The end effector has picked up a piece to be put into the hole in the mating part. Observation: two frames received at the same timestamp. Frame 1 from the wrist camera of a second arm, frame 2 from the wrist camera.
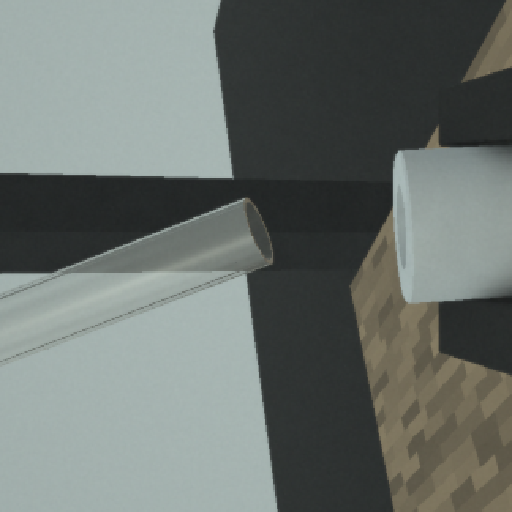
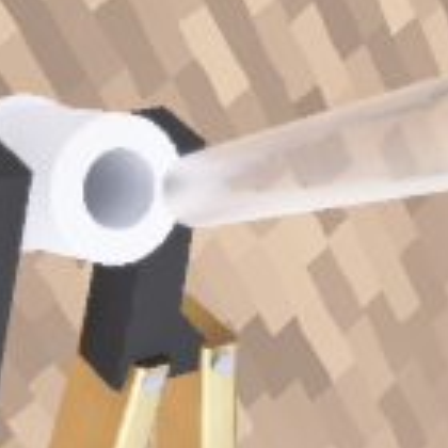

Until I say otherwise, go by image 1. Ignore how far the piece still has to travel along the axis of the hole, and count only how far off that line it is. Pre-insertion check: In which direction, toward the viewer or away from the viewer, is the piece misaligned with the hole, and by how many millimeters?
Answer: Away from the viewer, 1.5 mm
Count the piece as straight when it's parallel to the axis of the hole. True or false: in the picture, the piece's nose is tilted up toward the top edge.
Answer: True
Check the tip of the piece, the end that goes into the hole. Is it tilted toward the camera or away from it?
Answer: Toward the camera
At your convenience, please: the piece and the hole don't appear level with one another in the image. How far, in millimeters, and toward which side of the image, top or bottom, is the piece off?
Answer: Toward the top, 0.7 mm
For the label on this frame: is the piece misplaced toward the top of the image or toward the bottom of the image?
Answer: Top
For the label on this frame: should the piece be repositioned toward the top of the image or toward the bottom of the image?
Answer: Bottom
